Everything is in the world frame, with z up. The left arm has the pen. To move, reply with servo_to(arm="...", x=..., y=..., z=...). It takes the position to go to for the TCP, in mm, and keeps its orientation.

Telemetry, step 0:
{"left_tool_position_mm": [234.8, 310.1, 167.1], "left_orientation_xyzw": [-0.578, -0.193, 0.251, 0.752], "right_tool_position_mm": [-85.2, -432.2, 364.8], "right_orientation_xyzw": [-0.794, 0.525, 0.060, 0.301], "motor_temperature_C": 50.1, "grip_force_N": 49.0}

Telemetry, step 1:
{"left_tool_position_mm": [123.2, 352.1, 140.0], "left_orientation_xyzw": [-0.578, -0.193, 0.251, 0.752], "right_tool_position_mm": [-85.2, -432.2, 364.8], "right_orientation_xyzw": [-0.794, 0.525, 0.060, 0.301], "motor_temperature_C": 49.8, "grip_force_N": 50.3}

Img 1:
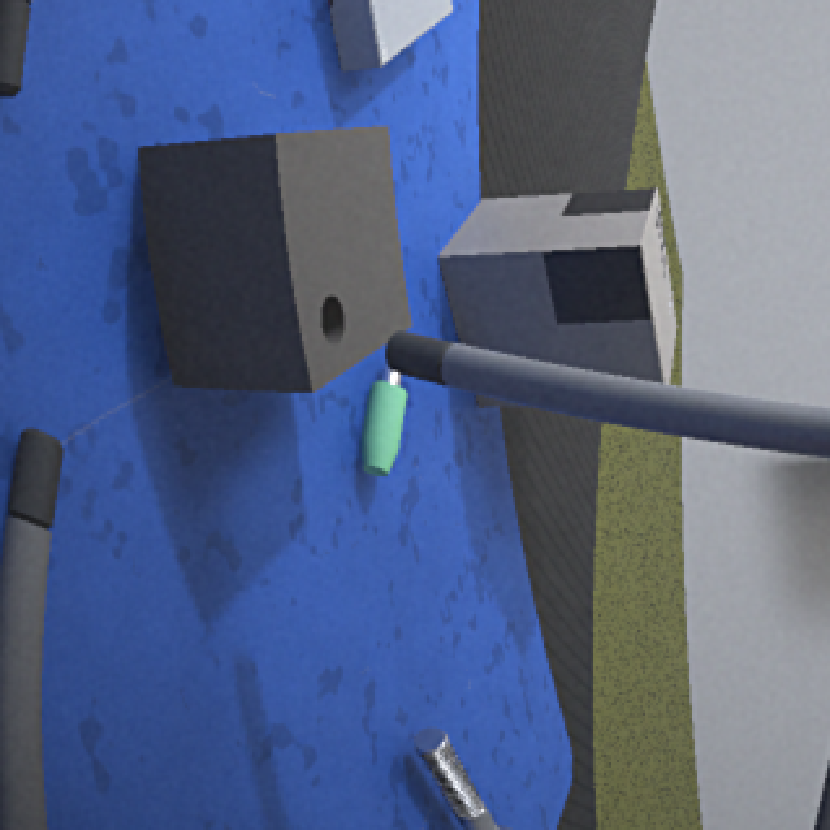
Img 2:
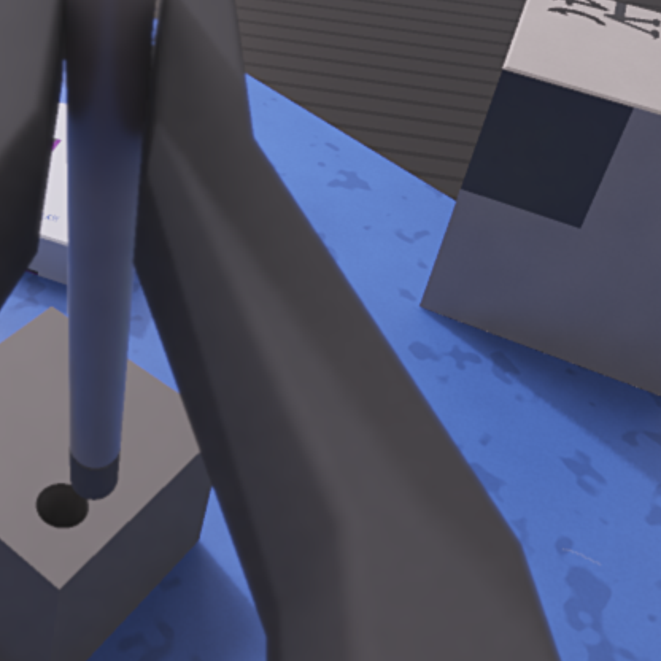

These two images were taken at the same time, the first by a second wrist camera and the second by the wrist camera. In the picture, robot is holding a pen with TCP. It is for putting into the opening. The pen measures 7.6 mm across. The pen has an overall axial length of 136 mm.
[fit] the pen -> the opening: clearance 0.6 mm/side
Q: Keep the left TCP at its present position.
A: servo_to(arm="left", x=123.2, y=352.1, z=140.0)
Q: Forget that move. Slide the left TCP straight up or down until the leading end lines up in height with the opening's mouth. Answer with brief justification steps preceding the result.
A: Now at [123.2, 352.1, 140.0]
Move by [0.0, 0.0, -12.2]
x: 123.2 + 0.0 = 123.2
y: 352.1 + 0.0 = 352.1
z: 140.0 - 12.2 = 127.8
=> servo_to(arm="left", x=123.2, y=352.1, z=127.8)
